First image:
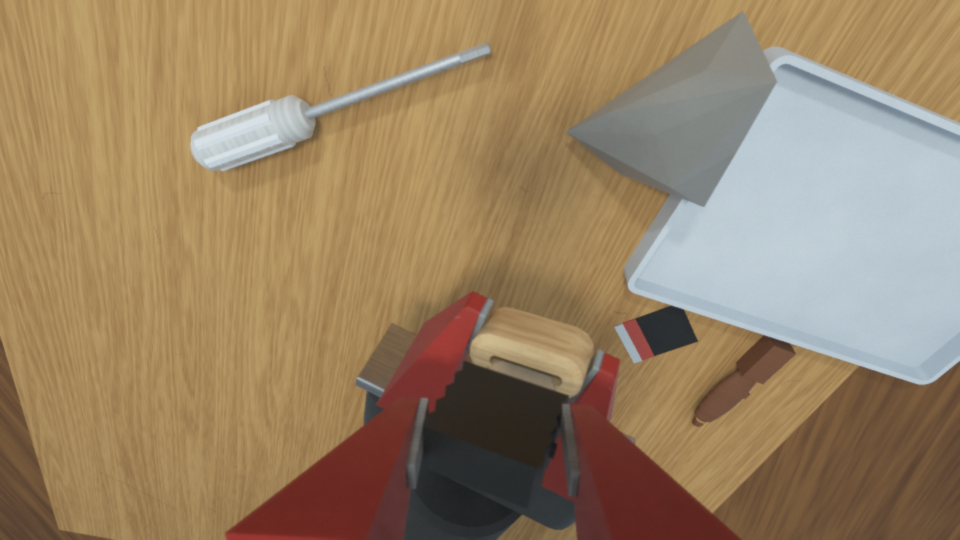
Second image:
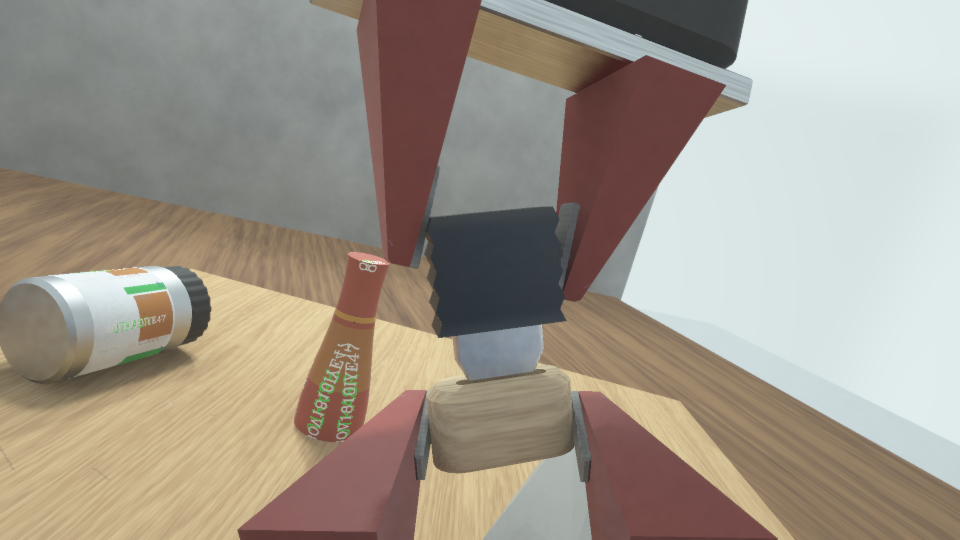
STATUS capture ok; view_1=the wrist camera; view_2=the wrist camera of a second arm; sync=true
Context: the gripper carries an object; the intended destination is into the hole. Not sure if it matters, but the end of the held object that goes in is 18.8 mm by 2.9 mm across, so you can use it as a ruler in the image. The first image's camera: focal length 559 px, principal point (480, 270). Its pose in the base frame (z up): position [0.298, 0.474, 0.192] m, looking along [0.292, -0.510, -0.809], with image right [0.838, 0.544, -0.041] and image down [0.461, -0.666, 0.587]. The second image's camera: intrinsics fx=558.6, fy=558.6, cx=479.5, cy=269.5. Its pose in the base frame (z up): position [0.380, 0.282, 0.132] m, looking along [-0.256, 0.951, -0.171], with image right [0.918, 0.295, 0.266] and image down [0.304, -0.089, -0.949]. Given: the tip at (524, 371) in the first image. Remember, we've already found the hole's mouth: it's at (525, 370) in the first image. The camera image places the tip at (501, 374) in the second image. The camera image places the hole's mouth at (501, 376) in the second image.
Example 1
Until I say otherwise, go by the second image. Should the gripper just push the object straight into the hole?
Yes. It's lined up and straight, so push it straight in.
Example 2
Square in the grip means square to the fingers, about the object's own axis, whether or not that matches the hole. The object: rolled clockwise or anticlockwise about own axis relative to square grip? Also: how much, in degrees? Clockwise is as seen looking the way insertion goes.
clockwise, 6°
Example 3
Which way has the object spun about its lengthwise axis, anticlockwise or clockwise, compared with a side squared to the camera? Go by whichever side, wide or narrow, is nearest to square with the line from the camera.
anticlockwise
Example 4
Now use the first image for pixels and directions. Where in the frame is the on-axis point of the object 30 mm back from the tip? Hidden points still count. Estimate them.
(482, 454)
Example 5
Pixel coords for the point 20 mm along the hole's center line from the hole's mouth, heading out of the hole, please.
(498, 422)
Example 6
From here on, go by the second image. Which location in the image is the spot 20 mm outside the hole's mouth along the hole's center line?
(493, 281)
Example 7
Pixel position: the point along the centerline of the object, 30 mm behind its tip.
(488, 230)
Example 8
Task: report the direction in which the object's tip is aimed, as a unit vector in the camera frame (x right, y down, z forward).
[0.09, 0.99, 0.12]
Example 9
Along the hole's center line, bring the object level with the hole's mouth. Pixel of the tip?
(501, 376)
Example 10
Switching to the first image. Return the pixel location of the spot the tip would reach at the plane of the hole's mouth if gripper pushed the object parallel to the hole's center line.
(525, 370)
